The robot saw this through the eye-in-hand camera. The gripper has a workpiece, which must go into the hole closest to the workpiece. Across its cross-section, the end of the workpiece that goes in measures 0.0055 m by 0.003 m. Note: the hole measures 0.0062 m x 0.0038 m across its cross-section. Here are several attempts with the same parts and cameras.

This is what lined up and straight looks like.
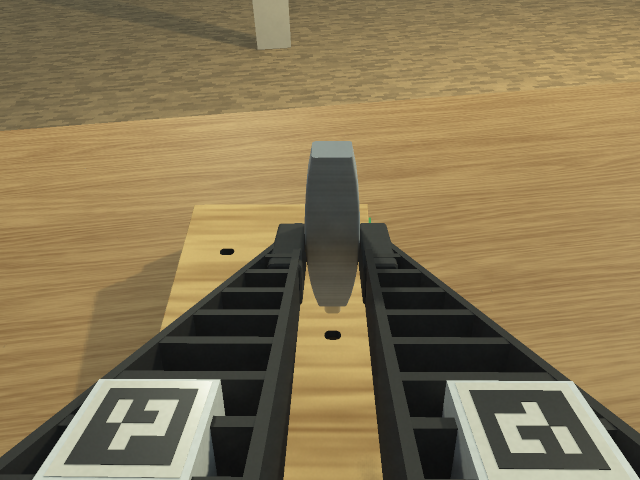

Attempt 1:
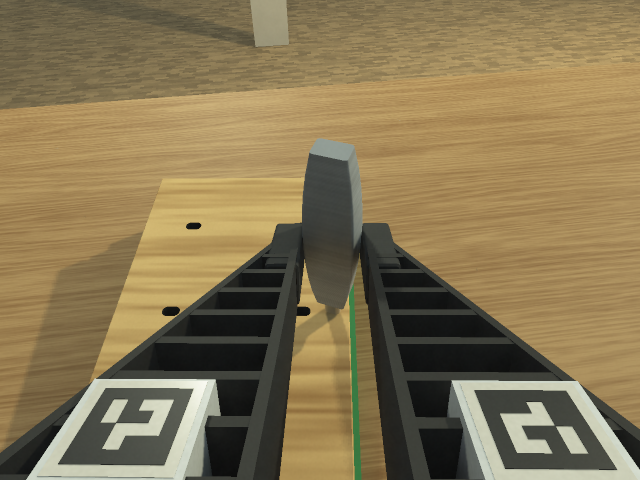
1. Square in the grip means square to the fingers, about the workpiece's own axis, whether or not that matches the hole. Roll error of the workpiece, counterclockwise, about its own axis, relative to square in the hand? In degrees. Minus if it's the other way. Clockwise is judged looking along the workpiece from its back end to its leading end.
-19

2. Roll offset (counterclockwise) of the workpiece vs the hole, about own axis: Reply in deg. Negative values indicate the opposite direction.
-19

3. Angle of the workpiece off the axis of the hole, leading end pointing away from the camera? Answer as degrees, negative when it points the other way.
0

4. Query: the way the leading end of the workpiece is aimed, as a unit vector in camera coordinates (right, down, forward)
[0.02, 0.66, 0.75]

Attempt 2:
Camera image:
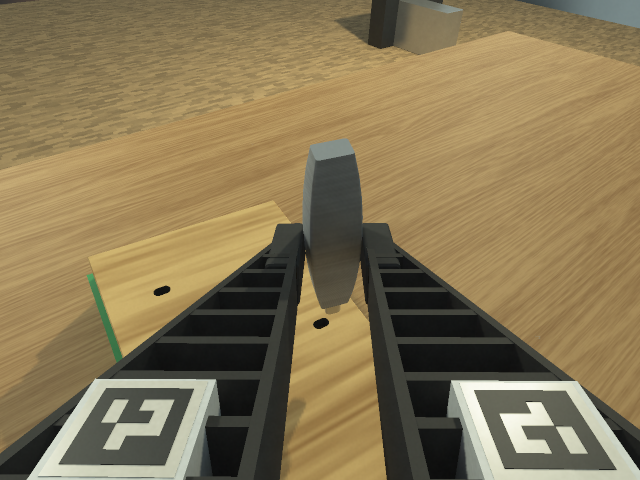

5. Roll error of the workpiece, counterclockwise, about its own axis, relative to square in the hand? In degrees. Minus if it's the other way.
17

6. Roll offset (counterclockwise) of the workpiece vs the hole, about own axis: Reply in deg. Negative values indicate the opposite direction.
-16

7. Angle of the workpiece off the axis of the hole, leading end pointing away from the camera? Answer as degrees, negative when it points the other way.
5

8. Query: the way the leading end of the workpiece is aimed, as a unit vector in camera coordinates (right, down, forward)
[0.02, 0.66, 0.75]

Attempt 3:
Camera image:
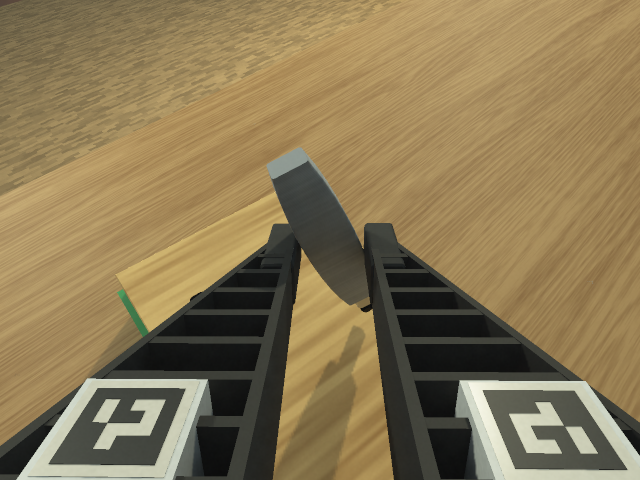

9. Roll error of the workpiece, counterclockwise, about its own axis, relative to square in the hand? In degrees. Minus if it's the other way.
20

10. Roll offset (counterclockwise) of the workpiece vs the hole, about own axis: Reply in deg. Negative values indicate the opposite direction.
-19

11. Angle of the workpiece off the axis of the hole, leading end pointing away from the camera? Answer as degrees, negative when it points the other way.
6

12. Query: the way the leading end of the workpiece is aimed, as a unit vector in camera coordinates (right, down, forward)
[0.33, 0.58, 0.75]

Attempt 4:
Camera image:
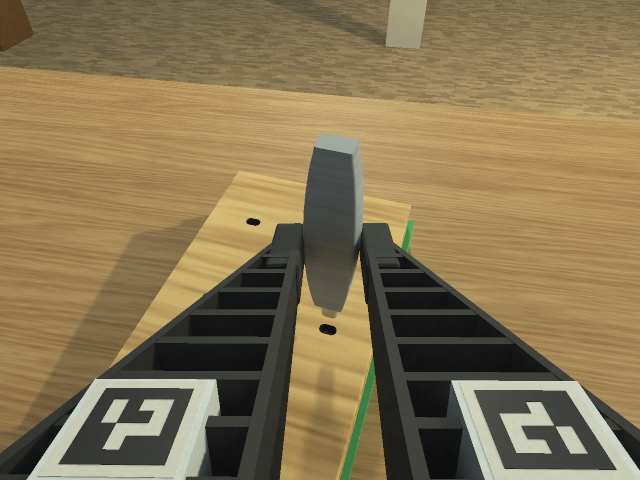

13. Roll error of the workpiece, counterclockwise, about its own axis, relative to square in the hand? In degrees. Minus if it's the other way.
-17

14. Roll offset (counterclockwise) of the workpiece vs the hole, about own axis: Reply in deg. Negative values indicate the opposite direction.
0

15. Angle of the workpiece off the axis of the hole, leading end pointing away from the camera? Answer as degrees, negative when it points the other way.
-3

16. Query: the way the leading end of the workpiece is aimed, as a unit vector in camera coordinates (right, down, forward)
[-0.01, 0.70, 0.72]

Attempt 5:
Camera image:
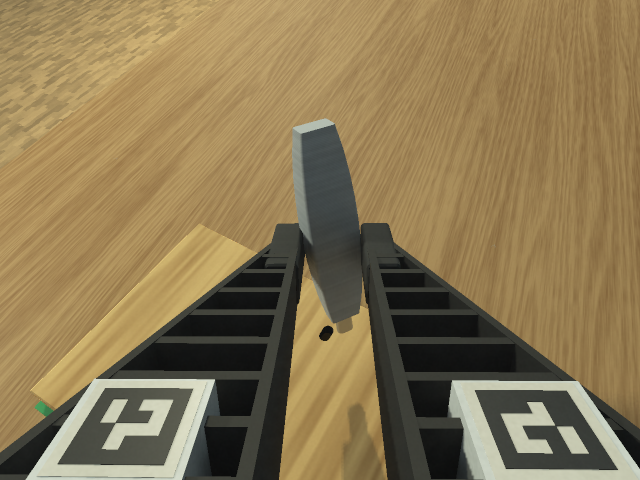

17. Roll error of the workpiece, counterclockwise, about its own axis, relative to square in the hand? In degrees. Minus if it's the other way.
25

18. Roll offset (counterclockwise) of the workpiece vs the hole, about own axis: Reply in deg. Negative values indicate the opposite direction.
-36

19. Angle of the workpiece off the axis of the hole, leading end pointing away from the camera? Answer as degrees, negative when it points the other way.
-17

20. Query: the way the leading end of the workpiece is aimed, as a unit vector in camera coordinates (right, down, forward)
[0.14, 0.84, 0.53]

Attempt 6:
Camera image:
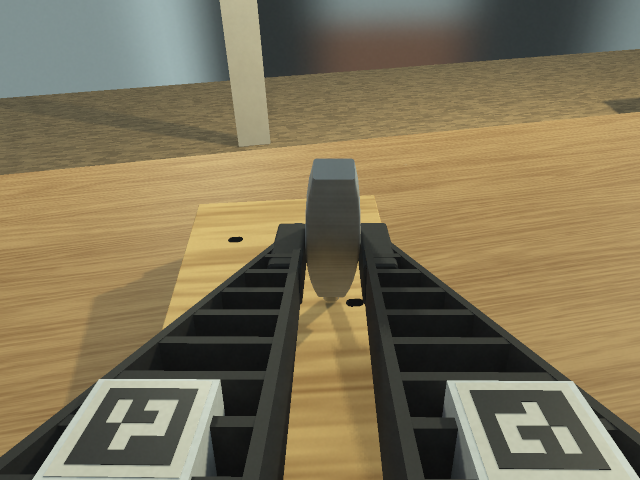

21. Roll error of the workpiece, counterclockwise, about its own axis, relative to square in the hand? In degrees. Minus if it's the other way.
0

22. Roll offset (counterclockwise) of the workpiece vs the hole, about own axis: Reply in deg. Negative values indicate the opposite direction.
-4

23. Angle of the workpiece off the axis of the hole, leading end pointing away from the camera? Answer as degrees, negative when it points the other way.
21

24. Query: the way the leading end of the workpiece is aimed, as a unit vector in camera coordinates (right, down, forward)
[0.01, 0.53, 0.85]

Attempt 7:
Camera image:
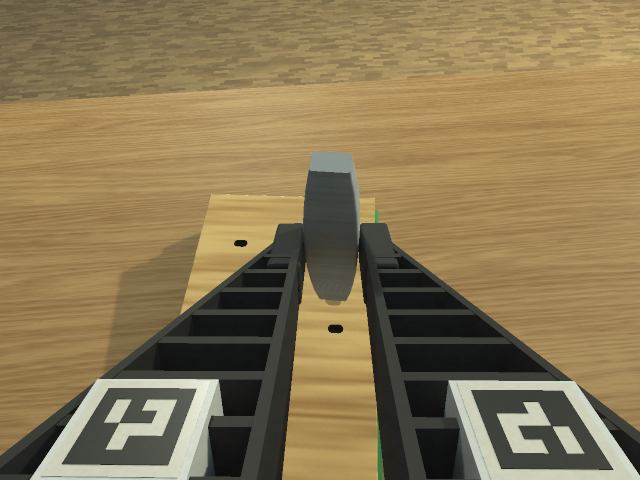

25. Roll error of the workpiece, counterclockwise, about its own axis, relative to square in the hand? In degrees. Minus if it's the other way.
-6

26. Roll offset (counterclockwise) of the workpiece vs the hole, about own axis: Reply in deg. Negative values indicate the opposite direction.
-3

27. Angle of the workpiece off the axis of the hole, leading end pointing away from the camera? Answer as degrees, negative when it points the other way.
0

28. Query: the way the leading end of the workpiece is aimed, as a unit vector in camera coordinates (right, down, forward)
[0.03, 0.57, 0.82]
